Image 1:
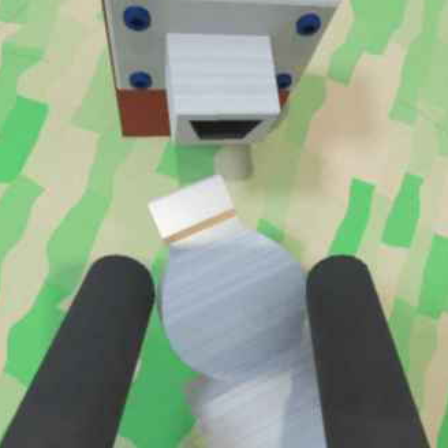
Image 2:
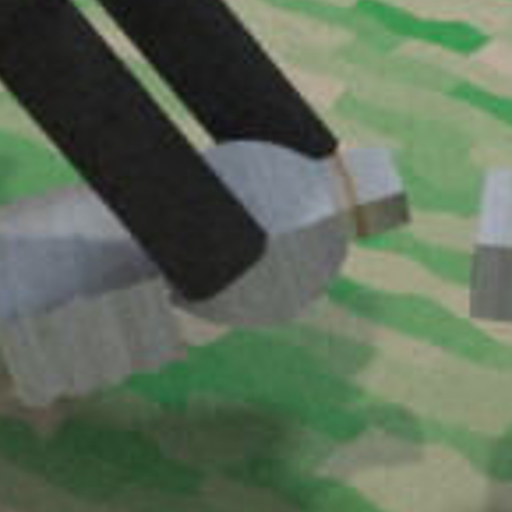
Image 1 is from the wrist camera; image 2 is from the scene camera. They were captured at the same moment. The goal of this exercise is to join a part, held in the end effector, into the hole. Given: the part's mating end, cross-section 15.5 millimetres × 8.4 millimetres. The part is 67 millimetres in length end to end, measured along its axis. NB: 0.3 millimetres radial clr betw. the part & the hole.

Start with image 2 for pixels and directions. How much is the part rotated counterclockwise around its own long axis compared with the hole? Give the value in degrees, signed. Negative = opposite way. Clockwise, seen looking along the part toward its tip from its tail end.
-0.2
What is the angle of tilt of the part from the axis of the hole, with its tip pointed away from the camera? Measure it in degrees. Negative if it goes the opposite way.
+7.8
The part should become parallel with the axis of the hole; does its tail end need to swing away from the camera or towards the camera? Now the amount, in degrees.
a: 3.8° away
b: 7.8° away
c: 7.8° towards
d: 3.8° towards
b
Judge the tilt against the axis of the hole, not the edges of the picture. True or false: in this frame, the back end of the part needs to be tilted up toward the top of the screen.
True
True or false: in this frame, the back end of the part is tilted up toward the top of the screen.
False
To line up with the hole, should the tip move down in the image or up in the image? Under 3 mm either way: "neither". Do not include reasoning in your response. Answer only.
Down
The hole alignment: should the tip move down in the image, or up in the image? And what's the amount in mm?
Down, 7.3 mm
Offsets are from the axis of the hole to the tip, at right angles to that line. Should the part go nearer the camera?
Yes
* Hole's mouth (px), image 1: x=224, y=130
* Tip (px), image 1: x=181, y=189
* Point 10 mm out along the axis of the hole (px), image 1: x=229, y=173
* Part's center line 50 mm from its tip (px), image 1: x=272, y=398
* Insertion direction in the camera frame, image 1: [-0.13, -0.98, 0.14]
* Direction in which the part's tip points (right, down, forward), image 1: [-0.38, -0.90, -0.20]
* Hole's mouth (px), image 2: x=477, y=241
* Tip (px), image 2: x=399, y=186
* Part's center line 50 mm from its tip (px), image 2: x=99, y=278
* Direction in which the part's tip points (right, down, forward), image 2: [0.94, -0.31, 0.11]
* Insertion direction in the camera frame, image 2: [0.99, 0.11, 0.04]
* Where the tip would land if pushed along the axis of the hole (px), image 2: x=483, y=196
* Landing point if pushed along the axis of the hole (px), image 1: x=174, y=127
